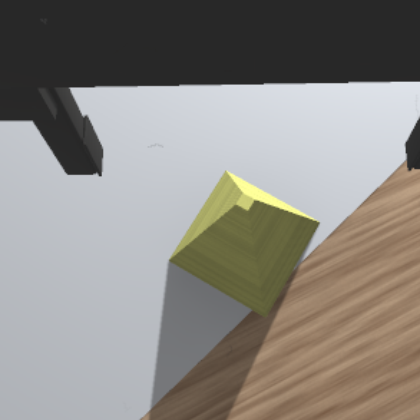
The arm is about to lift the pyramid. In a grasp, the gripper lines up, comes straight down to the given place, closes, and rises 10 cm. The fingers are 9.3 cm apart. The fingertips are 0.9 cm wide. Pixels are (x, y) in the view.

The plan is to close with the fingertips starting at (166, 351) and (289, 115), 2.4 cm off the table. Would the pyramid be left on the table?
No
